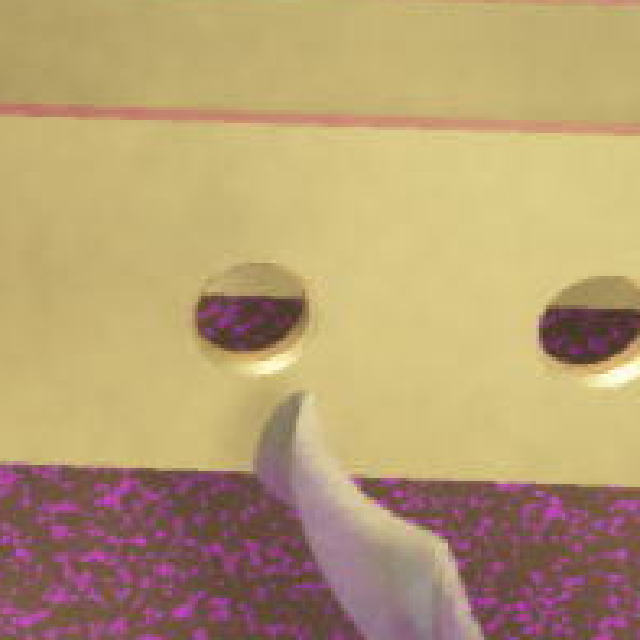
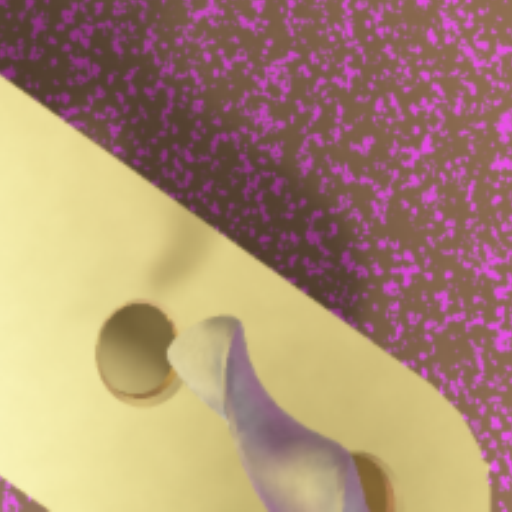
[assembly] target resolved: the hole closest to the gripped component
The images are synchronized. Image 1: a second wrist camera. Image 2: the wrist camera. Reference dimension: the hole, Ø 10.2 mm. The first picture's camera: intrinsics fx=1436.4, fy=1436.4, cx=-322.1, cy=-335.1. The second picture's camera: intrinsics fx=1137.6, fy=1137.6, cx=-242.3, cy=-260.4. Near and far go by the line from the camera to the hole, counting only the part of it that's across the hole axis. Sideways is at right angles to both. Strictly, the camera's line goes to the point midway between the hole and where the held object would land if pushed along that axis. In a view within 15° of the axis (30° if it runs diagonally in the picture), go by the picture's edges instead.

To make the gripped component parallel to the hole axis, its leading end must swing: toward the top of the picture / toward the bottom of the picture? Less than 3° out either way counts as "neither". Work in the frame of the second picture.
down
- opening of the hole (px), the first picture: [255, 319]
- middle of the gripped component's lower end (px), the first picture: [285, 436]
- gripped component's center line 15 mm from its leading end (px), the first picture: [370, 544]
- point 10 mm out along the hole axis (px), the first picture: [298, 399]
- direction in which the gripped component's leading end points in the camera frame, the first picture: [0.00, 0.00, 1.00]
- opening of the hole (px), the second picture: [143, 352]
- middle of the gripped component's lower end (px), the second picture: [203, 340]
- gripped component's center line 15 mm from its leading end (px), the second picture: [266, 424]
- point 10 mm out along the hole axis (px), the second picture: [188, 386]
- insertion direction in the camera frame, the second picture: [-0.15, 0.17, 0.97]
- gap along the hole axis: 8.6 mm
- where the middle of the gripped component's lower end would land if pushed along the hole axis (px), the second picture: [164, 314]
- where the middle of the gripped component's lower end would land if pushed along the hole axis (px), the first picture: [248, 366]
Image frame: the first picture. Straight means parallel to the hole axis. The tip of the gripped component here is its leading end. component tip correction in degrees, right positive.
8
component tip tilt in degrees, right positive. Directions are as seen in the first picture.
-8
